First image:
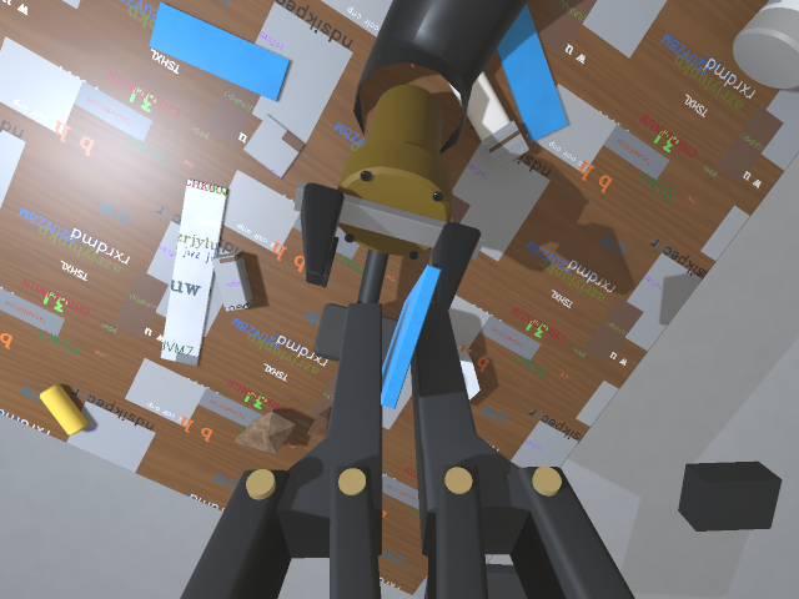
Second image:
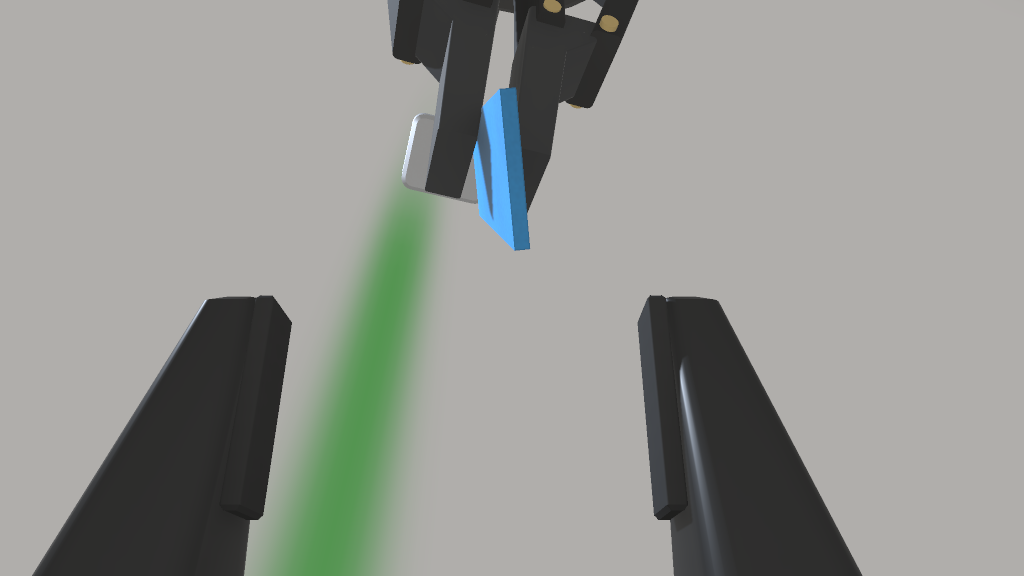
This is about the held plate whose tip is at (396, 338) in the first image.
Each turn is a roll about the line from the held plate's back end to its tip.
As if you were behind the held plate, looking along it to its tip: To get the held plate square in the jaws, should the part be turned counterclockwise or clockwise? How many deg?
19 deg counterclockwise

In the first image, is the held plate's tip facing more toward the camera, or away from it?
away

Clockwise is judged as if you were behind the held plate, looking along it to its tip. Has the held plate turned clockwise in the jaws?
yes

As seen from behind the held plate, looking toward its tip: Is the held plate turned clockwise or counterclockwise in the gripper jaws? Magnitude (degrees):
19 deg clockwise

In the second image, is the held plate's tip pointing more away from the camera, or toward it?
toward
